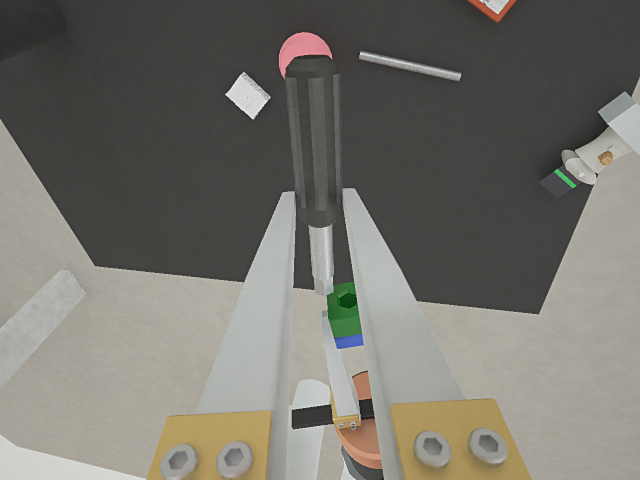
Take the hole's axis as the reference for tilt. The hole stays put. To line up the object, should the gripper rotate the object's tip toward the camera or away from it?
Rotate the tip 4° away from the camera.
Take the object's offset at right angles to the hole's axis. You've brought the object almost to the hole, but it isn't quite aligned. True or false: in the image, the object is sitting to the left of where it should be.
True
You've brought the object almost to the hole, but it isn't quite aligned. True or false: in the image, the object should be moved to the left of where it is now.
False
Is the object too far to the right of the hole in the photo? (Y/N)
N
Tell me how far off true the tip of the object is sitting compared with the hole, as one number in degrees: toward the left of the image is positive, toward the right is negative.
9°
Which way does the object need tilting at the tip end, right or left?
Right
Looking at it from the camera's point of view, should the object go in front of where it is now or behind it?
front
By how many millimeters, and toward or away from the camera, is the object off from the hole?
1.6 mm away from the camera.
